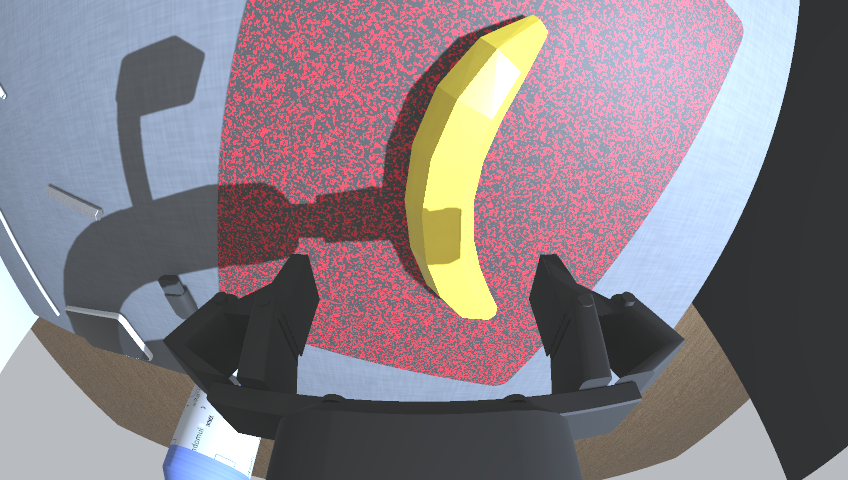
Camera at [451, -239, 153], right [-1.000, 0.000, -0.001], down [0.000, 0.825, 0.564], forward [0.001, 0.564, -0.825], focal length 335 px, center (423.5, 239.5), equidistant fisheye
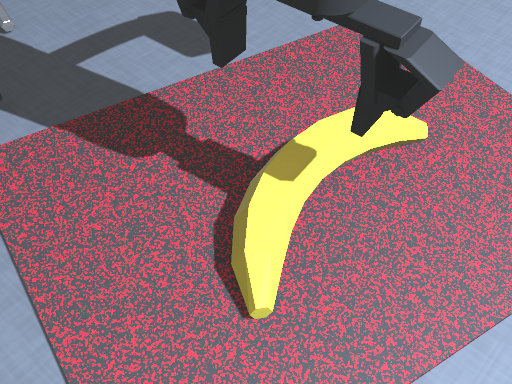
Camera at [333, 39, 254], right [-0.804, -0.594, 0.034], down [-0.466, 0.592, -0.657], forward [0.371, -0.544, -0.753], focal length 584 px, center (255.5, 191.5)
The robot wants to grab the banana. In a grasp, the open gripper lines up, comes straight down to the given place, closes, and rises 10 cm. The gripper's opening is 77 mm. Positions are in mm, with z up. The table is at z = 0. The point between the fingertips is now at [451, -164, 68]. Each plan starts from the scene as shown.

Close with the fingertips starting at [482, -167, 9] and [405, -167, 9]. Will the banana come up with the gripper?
Yes

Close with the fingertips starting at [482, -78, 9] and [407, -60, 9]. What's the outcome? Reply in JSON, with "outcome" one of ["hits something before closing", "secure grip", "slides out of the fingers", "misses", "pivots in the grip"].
{"outcome": "misses"}

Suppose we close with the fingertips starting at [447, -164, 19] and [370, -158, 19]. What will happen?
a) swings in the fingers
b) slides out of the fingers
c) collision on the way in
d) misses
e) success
c
